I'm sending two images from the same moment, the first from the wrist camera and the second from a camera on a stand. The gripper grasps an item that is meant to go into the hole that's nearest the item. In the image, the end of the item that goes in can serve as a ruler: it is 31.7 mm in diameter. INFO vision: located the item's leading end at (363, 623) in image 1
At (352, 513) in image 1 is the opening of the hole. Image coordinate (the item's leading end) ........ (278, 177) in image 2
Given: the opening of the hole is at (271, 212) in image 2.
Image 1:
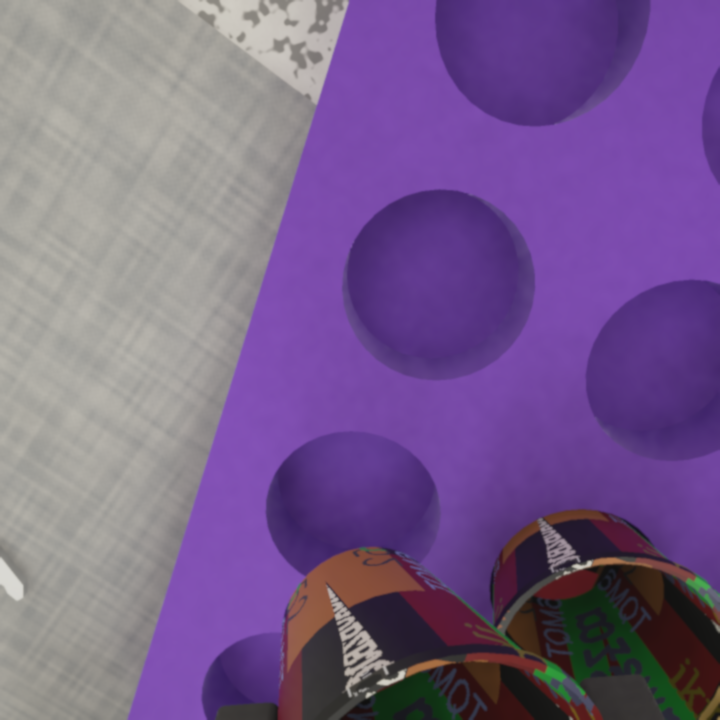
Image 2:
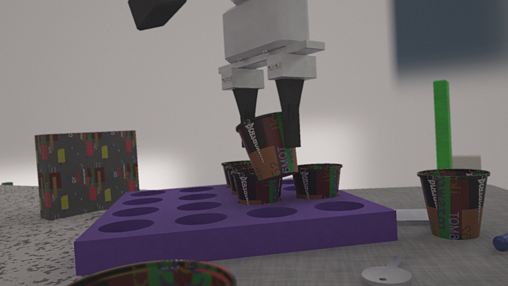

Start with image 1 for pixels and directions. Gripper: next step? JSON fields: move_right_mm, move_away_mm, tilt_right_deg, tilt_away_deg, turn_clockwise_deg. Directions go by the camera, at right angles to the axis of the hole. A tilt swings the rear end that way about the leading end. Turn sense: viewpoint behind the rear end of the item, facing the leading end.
{"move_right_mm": -3.9, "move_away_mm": -9.6, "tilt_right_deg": -16, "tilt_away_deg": 4, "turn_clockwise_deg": 0}

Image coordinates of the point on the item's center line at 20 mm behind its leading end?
(392, 691)

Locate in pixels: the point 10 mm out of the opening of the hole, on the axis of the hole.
(350, 535)

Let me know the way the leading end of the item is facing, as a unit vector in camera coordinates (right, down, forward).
[-0.24, -0.20, 0.95]

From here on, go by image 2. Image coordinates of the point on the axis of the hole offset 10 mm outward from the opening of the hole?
(271, 199)

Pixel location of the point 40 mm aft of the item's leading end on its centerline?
(266, 128)

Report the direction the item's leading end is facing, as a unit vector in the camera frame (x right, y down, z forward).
[0.23, 0.95, -0.18]

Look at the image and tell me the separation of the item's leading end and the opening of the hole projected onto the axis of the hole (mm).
25.8 mm

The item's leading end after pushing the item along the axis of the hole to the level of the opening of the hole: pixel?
(280, 209)

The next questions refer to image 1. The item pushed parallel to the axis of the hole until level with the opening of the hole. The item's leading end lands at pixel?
(367, 552)
